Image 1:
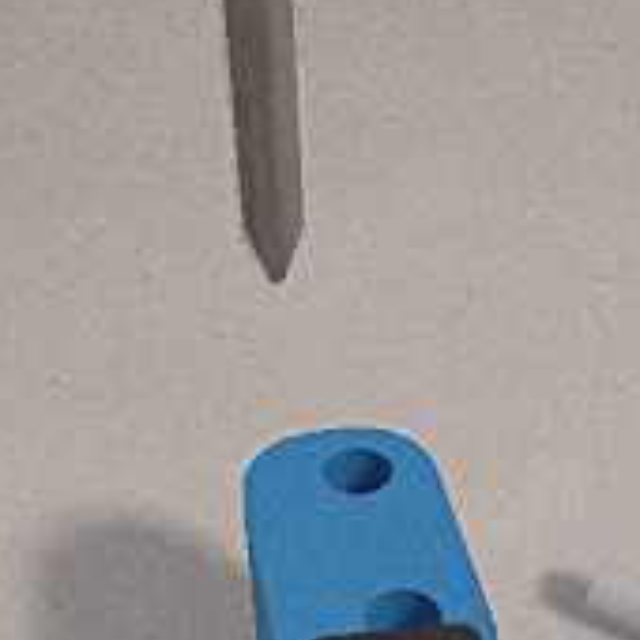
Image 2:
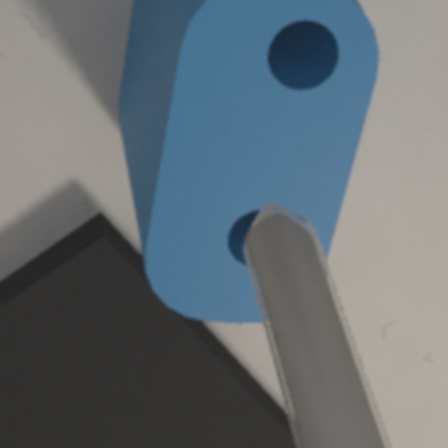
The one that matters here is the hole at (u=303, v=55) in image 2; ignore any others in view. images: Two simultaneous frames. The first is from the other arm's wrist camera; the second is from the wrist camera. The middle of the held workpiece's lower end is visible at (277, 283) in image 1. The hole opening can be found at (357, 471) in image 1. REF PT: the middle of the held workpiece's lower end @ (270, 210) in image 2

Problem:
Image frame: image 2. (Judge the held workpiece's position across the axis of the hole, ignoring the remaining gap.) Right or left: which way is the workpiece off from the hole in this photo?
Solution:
It's off to the left.
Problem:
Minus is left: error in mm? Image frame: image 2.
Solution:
-12 mm
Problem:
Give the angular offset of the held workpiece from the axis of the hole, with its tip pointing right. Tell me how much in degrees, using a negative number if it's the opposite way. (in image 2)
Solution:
0.8
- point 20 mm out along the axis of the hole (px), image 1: (354, 366)
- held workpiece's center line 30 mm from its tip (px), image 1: (262, 70)
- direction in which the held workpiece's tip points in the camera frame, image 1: [0.01, 0.69, 0.72]
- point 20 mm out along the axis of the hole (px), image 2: (331, 116)
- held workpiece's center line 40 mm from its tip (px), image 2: (333, 415)
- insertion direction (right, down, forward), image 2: [-0.23, -0.64, 0.73]
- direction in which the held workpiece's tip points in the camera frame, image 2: [-0.22, -0.66, 0.72]
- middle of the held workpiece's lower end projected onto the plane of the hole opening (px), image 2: (225, 76)
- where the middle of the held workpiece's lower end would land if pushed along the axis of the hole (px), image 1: (292, 503)
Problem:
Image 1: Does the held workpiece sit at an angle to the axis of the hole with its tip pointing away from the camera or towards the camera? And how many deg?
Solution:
away, 1.4°
